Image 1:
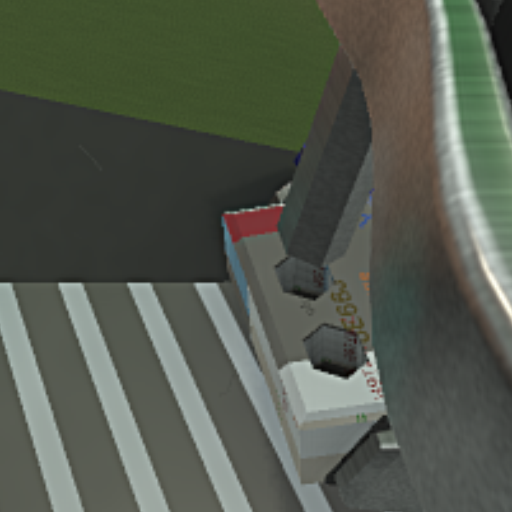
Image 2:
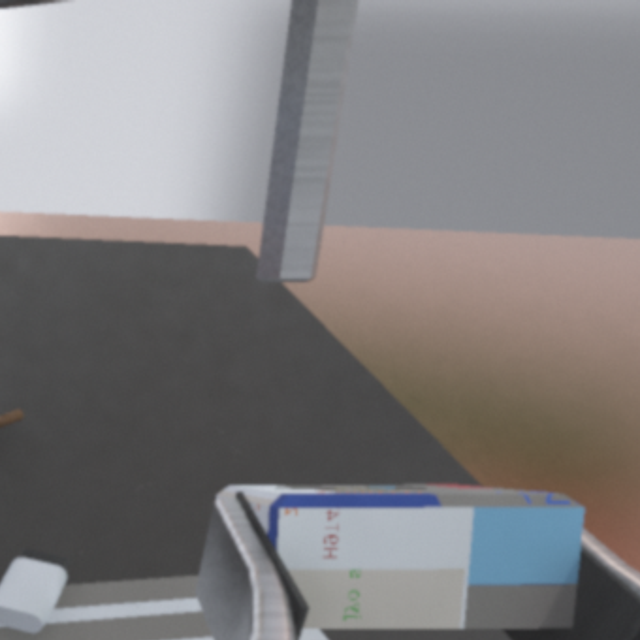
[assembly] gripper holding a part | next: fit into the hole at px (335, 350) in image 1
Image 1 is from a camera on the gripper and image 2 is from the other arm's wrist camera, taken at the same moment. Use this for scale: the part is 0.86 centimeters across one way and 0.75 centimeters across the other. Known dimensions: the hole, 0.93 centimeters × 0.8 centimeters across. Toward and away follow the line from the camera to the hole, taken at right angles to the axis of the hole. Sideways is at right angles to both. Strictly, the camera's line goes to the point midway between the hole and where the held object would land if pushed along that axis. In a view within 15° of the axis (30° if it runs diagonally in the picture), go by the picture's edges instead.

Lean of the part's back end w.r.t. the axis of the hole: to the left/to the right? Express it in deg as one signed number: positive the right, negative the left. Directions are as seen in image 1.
14
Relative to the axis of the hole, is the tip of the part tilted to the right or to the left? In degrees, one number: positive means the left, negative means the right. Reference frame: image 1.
14
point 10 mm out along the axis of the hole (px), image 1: x=335, y=310
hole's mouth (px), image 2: x=305, y=487
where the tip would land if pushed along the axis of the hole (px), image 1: x=311, y=371
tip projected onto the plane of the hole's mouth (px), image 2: x=275, y=486
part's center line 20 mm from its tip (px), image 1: x=349, y=136
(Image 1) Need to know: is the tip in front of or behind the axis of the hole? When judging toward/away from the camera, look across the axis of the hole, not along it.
in front
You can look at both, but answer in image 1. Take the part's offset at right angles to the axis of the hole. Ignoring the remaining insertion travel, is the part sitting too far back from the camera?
No.
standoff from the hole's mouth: 30.1 mm
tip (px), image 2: x=285, y=280
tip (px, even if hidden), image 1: x=309, y=243
